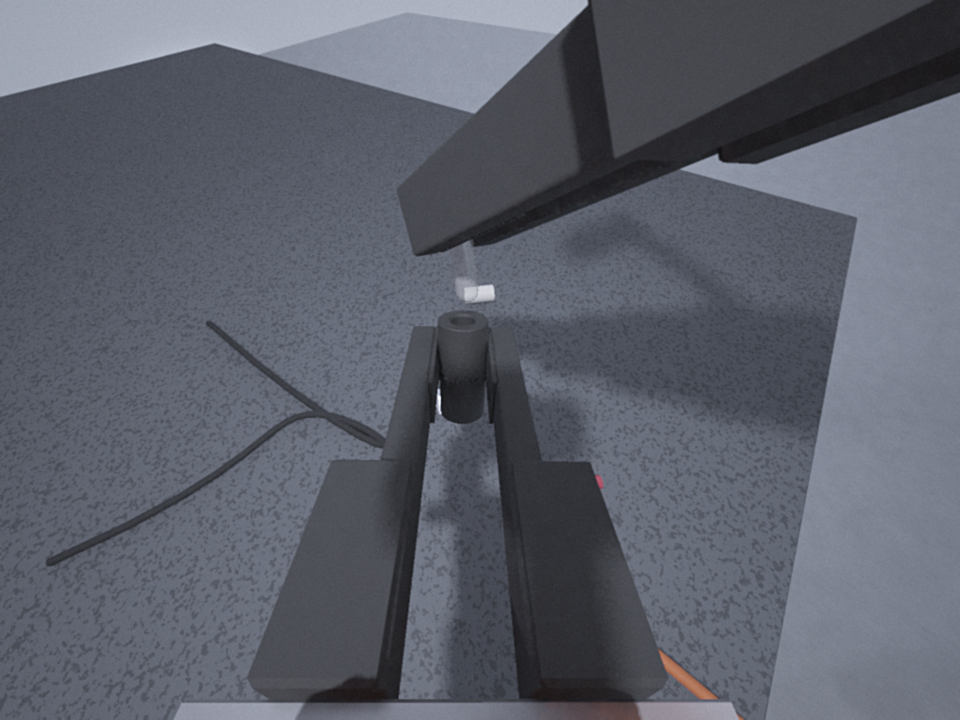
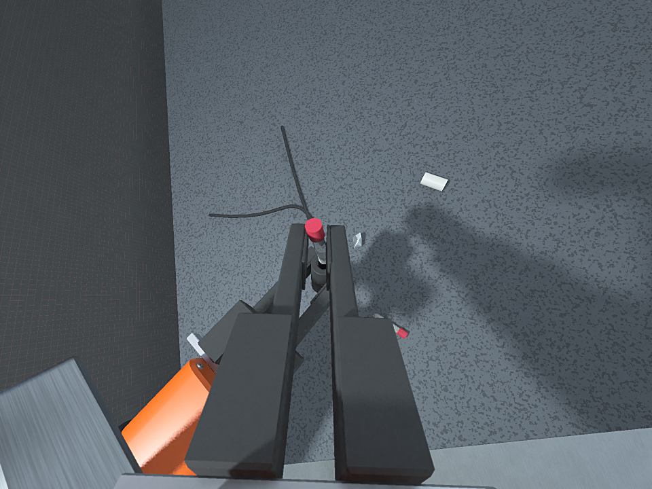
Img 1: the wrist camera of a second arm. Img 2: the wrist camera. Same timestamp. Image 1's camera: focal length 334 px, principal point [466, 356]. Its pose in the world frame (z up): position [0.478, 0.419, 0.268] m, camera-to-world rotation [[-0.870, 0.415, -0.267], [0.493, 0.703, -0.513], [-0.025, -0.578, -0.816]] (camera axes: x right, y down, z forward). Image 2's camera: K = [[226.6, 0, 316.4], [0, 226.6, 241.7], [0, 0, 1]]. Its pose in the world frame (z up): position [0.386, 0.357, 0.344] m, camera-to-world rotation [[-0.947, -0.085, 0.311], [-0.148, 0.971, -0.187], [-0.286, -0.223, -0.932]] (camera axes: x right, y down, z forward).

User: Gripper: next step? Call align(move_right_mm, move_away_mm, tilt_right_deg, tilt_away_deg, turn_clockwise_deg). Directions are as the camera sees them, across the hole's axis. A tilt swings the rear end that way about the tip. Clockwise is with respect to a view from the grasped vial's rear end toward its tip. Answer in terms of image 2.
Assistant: align(-0.9, 2.2, 11, 2, 0)
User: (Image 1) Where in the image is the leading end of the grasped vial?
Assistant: [468, 300]
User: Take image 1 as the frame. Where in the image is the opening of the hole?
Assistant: [463, 319]
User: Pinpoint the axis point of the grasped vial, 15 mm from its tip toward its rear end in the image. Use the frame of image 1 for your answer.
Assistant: [463, 263]
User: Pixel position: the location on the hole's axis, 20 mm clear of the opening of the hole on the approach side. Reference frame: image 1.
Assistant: [463, 270]
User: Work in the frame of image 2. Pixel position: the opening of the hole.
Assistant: [323, 263]
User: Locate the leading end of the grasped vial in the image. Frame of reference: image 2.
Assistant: [325, 260]
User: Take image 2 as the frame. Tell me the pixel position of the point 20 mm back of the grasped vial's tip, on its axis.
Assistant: [321, 248]
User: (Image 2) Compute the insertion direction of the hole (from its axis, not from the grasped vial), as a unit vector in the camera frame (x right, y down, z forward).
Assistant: [-0.02, 0.52, 0.86]
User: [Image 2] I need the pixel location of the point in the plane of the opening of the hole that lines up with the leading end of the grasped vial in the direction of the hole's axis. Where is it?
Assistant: [324, 265]
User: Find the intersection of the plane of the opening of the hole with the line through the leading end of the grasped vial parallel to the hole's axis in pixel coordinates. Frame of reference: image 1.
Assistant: [468, 320]
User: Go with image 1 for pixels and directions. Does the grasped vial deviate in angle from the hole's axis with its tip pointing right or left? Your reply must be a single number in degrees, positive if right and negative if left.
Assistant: 8
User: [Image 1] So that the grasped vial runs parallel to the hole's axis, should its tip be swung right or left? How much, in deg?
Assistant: left, 8°
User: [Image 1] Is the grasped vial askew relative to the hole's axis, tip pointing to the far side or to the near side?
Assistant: far side
